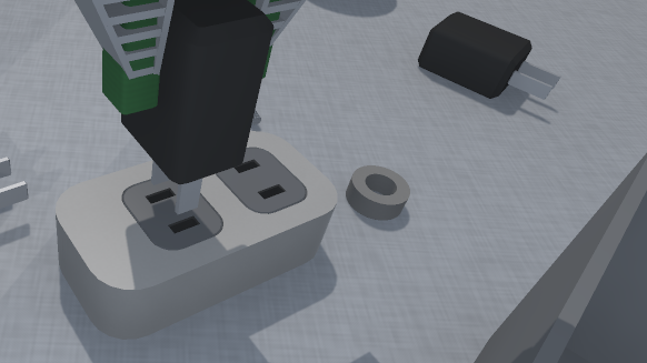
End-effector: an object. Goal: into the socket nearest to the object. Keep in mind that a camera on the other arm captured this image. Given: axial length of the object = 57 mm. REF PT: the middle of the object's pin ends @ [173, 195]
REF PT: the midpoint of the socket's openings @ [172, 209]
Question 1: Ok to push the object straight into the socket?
Yes. It's lined up and straight, so guide it straight in.
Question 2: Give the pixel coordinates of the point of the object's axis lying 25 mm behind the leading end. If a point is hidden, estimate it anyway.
[183, 120]
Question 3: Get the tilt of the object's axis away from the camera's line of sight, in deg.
47
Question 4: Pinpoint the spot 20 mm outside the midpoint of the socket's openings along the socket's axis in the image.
[179, 154]
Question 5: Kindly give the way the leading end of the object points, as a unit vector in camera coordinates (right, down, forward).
[-0.11, 0.69, 0.71]
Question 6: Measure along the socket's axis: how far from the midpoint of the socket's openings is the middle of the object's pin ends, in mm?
5 mm
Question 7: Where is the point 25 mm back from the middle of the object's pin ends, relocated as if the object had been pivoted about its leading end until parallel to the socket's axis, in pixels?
[183, 120]
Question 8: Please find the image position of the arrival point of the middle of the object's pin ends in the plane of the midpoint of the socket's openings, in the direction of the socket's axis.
[172, 209]
